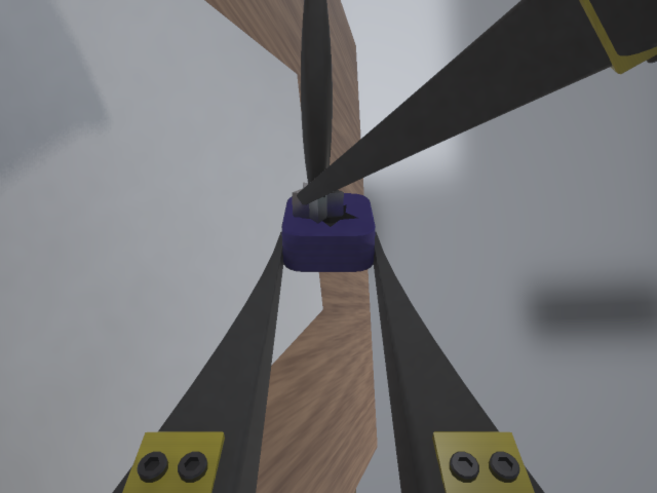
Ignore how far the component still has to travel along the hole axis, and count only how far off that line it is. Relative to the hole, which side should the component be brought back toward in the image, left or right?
Right
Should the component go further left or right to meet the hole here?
right
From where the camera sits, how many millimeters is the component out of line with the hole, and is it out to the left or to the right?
4.8 mm, to the left
